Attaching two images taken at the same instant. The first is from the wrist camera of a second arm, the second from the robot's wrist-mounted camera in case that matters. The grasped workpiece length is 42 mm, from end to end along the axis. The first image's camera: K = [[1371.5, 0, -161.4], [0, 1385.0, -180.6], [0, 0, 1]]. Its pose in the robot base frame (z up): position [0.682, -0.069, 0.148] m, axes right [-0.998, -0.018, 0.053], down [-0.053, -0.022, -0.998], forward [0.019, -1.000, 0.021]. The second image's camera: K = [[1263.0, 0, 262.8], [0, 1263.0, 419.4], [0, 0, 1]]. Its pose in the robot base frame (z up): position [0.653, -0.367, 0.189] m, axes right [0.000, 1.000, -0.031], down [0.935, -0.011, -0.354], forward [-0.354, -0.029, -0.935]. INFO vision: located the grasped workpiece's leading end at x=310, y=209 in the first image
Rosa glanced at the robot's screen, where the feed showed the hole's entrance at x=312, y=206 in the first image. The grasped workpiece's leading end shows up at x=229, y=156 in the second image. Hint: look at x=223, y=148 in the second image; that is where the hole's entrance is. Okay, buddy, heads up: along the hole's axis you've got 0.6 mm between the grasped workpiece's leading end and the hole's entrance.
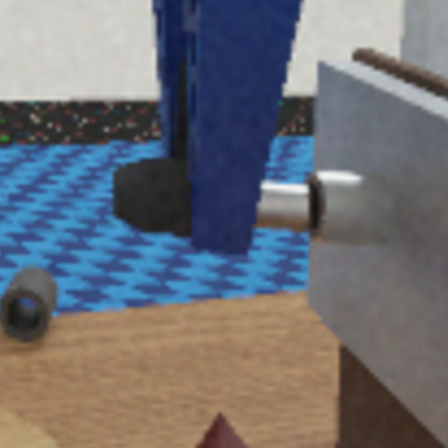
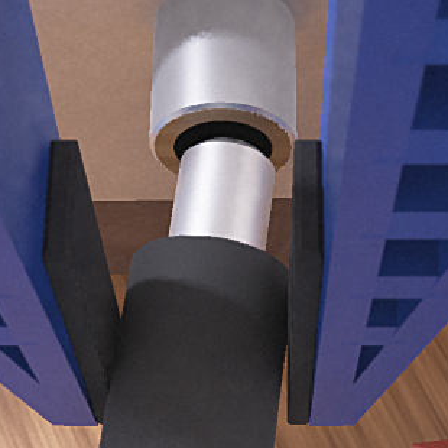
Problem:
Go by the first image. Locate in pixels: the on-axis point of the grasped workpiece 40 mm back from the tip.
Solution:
x=125, y=193

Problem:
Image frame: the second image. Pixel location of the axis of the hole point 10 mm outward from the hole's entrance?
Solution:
x=222, y=233

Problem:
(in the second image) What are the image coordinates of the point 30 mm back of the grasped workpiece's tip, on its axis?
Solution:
x=190, y=424

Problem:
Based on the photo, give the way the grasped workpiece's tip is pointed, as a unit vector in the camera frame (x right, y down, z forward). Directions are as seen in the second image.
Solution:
[0.12, -0.93, 0.35]

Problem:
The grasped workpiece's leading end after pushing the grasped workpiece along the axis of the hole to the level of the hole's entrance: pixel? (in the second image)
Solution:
x=229, y=151

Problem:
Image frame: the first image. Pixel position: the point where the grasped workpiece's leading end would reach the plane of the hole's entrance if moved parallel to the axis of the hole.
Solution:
x=313, y=209

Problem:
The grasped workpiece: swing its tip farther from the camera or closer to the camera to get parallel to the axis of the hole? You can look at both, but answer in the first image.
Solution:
farther

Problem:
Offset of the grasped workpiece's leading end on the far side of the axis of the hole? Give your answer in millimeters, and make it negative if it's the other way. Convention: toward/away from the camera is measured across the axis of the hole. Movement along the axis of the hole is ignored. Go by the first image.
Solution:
-0.5

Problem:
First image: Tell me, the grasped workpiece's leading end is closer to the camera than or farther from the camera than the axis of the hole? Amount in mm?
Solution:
closer, 0.5 mm

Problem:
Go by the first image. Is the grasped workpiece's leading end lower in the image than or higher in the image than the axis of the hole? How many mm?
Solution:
lower, 0.8 mm
